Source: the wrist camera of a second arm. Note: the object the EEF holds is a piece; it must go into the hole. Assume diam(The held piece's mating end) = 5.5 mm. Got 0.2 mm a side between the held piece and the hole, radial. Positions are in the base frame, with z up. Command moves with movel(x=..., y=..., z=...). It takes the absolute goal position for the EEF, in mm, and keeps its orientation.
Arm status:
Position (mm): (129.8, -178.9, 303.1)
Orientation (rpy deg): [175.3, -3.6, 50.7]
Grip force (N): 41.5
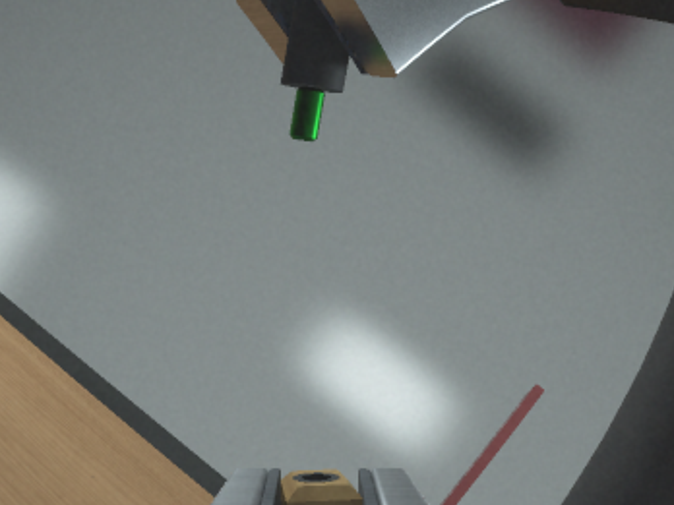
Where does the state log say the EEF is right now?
(129.8, -178.9, 303.1)
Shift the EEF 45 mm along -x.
movel(x=84.8, y=-178.9, z=303.1)
